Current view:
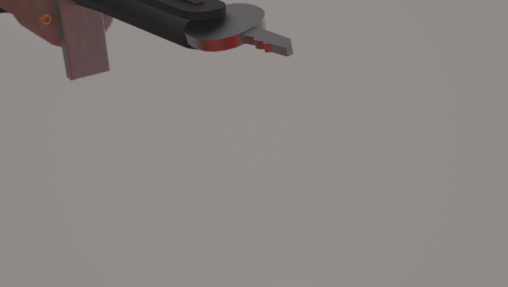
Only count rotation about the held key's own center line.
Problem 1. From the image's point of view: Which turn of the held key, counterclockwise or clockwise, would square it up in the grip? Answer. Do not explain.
Clockwise
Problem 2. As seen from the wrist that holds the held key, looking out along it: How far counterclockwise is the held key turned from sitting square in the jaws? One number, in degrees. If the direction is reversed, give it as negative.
-12.6
